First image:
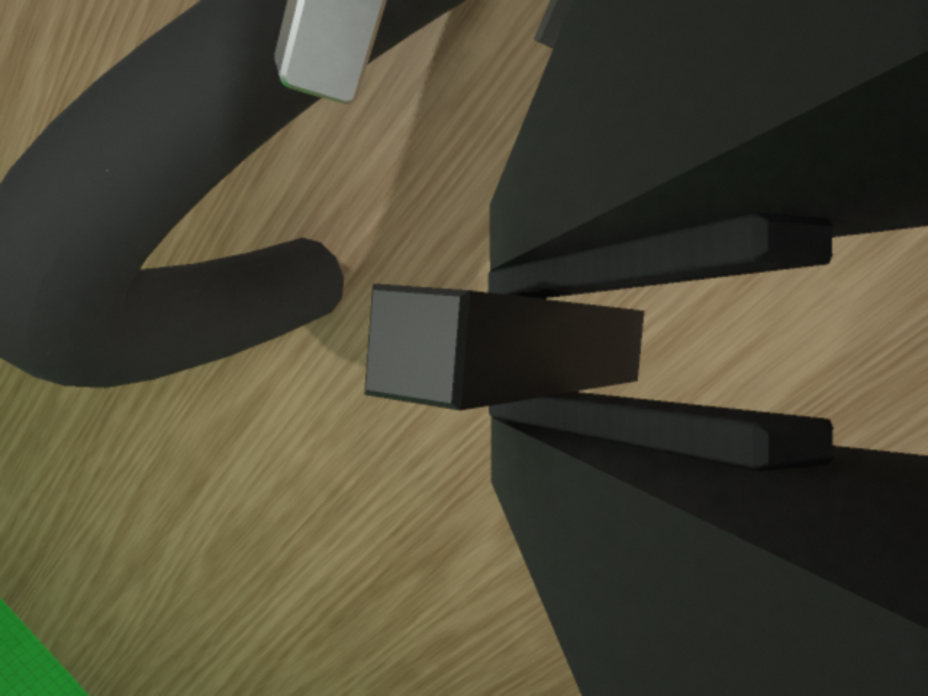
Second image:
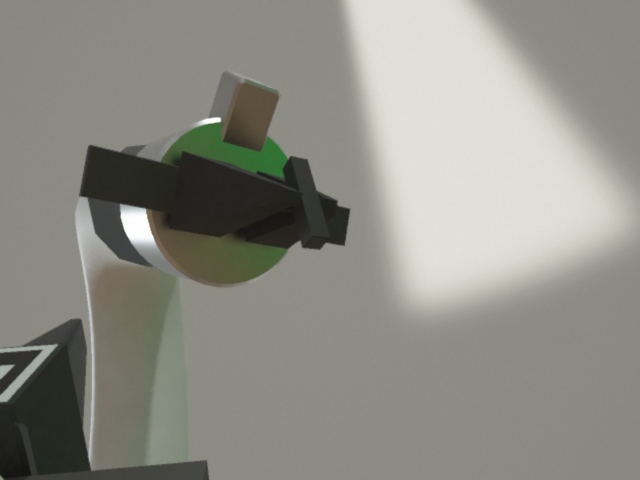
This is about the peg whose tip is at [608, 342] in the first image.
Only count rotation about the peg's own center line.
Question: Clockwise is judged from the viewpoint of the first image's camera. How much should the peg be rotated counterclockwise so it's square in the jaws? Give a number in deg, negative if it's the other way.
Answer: 6
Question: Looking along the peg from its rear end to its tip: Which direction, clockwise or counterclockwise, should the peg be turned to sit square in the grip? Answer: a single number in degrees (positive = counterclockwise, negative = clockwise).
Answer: 6
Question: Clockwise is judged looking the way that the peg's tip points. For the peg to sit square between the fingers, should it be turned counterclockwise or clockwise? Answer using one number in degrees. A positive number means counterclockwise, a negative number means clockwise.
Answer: 6
